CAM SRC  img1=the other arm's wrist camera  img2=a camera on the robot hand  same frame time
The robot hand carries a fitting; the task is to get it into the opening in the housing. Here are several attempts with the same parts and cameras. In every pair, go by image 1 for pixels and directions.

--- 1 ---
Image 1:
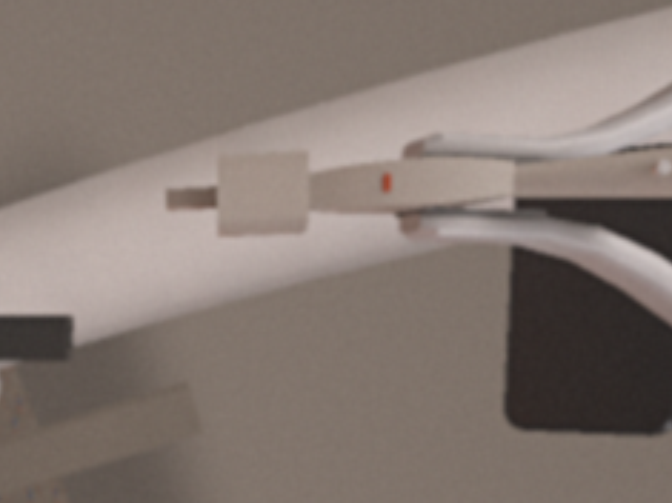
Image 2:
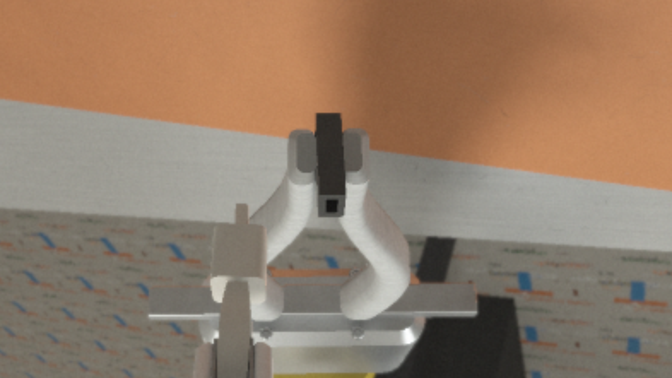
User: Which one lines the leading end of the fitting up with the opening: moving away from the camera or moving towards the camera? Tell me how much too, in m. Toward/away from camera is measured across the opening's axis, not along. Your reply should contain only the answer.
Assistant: Towards, 0.0151 m

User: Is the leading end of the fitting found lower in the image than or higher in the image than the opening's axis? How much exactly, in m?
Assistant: Higher, 0.0179 m

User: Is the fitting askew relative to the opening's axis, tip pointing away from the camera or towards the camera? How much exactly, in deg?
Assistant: Away, 3 degrees

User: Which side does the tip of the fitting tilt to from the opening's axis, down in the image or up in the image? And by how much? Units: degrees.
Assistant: Down, 2 degrees

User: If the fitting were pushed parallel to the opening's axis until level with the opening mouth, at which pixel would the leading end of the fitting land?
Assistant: (82, 201)

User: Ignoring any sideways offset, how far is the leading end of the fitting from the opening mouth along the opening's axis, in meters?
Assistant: 0.0116 m

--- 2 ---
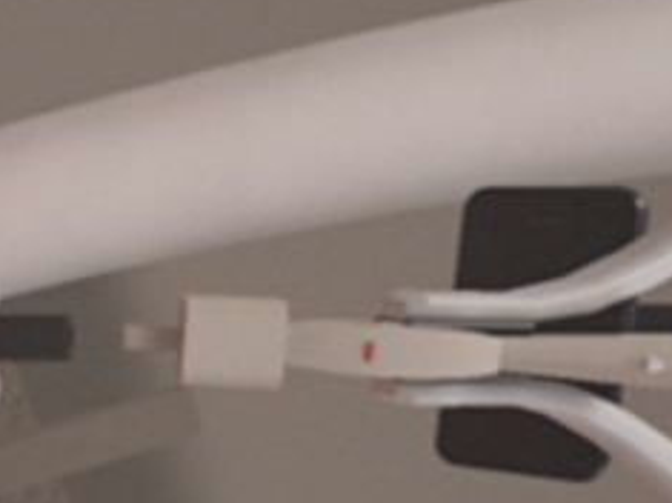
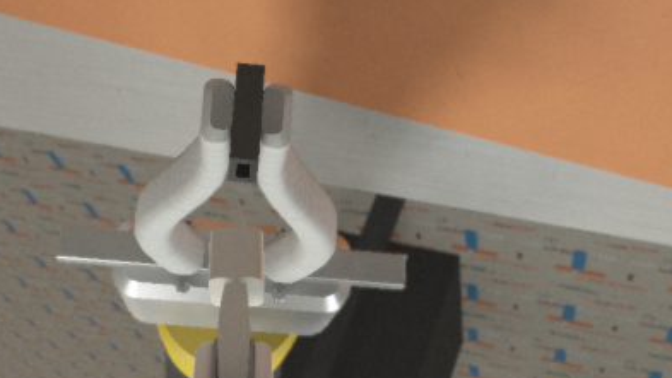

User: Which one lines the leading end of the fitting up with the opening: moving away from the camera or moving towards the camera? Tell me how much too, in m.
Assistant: Away, 0.0051 m

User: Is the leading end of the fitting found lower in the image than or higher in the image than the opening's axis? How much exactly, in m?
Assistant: Higher, 0.0003 m

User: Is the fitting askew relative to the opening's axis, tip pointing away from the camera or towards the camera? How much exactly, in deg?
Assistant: Towards, 5 degrees

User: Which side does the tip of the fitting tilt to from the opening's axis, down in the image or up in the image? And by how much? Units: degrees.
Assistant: Up, 2 degrees

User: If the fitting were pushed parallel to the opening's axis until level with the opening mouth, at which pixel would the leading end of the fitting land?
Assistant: (66, 335)

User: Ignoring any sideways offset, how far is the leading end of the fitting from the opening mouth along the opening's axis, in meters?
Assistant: 0.0071 m

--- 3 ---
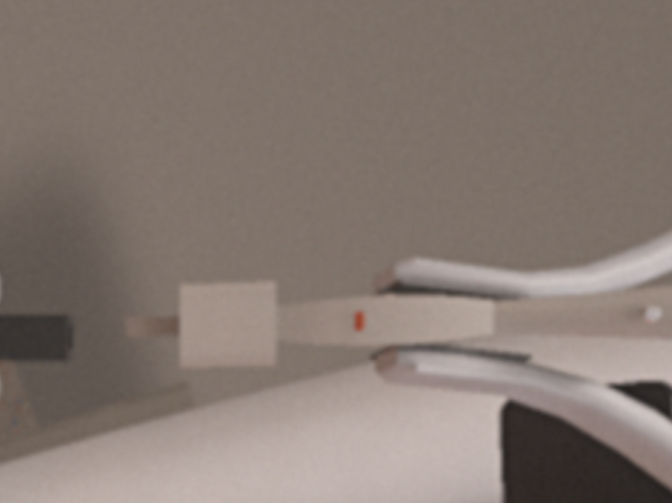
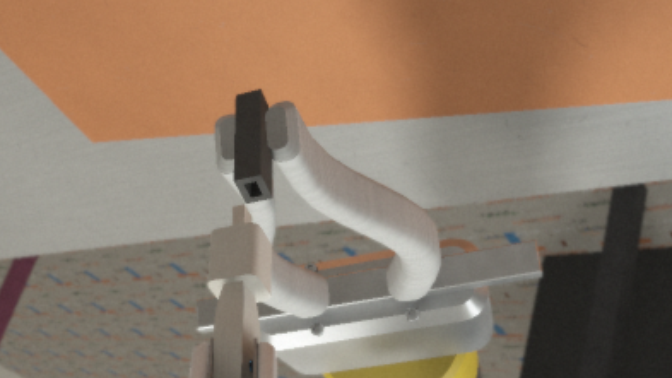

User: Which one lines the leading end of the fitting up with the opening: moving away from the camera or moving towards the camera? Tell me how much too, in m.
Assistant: Towards, 0.0024 m

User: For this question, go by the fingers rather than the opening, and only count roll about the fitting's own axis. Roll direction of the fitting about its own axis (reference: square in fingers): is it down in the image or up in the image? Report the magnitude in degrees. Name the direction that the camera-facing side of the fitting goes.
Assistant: Down, 18 degrees

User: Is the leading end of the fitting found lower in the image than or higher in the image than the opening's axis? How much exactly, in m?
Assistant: Higher, 0.0014 m

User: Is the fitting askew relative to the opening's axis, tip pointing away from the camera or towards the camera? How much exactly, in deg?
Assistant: Away, 2 degrees

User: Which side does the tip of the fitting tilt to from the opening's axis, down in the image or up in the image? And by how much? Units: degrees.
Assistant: Down, 2 degrees

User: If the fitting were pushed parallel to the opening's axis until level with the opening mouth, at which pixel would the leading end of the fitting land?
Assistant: (72, 327)

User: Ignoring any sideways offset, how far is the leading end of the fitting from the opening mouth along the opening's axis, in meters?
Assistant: 0.0070 m

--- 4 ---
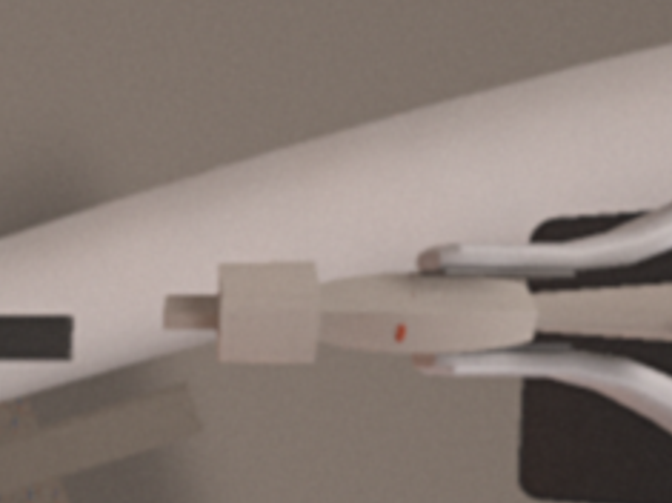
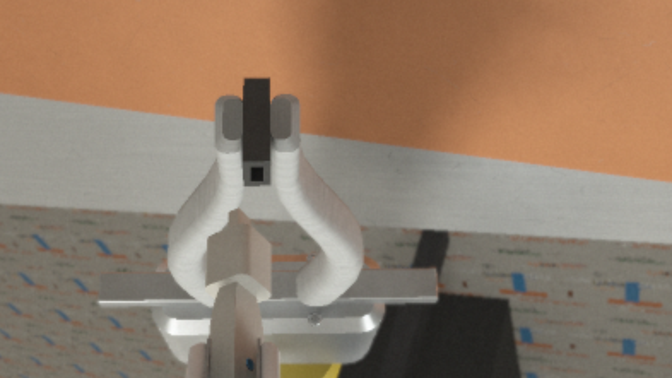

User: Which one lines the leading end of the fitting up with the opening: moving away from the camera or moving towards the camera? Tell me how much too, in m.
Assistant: Towards, 0.0013 m

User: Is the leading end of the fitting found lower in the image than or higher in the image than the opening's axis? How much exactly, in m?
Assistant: Higher, 0.0033 m

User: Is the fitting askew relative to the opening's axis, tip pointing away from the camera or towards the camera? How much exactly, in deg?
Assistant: 0 degrees

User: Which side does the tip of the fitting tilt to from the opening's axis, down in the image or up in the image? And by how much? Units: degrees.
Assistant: 0 degrees

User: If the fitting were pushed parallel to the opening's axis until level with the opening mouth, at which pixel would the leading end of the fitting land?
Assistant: (71, 312)

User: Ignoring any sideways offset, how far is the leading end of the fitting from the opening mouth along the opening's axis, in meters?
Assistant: 0.0117 m

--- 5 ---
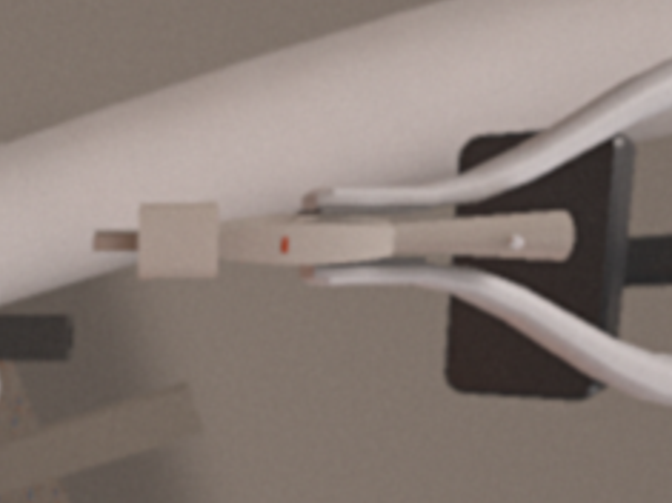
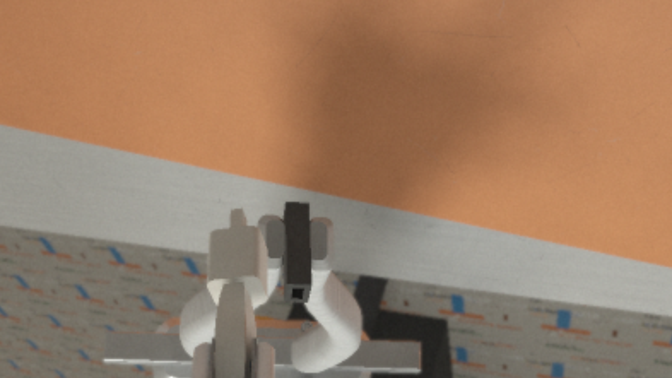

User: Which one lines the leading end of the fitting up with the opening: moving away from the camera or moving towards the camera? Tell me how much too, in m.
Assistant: Towards, 0.0301 m

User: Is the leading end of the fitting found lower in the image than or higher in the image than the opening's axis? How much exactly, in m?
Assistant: Higher, 0.0135 m

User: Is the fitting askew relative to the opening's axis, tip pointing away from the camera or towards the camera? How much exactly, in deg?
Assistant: 0 degrees

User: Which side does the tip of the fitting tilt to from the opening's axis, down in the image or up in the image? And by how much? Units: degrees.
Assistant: 0 degrees

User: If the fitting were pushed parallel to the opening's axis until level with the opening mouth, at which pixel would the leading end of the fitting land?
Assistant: (90, 240)

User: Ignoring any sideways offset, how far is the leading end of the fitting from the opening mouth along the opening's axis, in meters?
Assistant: 0.0006 m
